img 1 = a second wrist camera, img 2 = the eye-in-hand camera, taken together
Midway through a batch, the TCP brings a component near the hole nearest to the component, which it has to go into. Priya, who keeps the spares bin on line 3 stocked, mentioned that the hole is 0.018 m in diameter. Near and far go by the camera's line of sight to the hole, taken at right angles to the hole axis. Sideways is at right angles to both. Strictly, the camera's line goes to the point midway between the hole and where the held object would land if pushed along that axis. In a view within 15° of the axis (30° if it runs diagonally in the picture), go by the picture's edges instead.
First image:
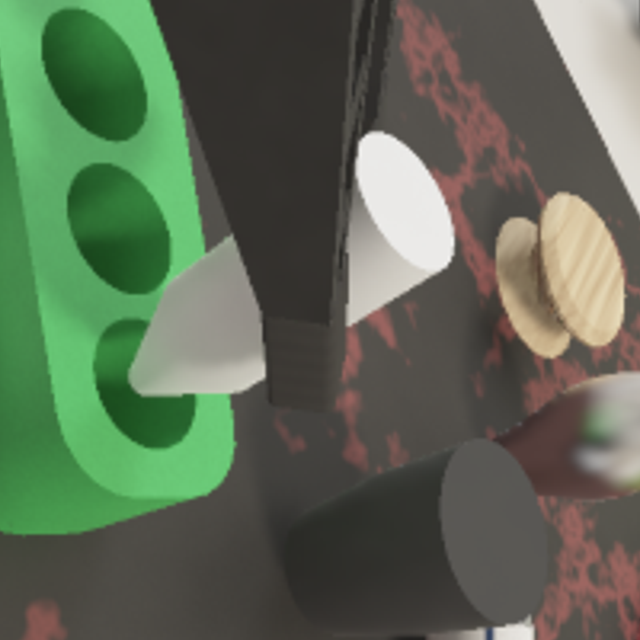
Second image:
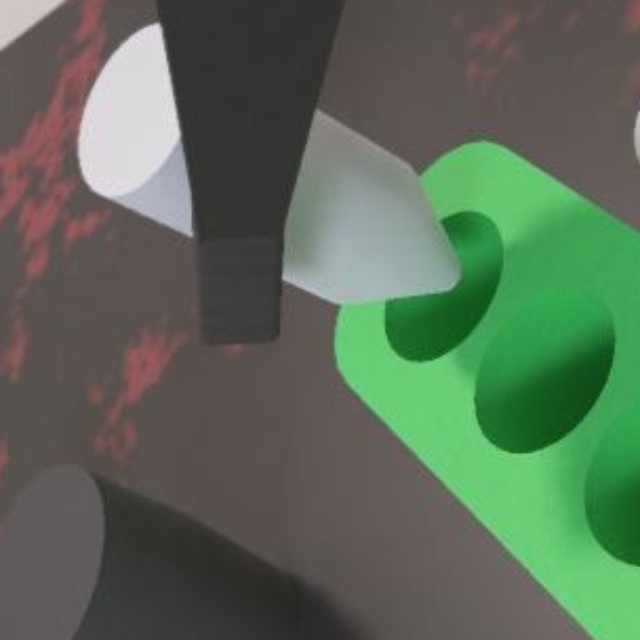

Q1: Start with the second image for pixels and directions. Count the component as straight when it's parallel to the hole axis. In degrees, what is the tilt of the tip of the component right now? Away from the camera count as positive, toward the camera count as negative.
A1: +8°
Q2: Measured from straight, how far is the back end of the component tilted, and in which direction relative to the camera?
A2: 8°, toward the camera
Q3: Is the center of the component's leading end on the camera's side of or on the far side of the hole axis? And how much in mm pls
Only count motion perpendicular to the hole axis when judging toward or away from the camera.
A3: camera's side, 0.3 mm
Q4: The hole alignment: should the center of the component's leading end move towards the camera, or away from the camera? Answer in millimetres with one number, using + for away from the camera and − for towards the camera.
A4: +0.3
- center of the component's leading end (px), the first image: [140, 381]
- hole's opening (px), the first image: [146, 383]
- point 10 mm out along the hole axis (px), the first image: [197, 362]
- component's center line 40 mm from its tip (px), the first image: [362, 231]
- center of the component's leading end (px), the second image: [446, 274]
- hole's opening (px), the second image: [441, 286]
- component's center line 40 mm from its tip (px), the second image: [187, 137]
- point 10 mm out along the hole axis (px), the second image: [378, 251]
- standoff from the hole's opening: 0.4 mm
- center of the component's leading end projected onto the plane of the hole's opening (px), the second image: [449, 276]
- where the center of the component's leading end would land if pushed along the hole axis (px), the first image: [138, 382]
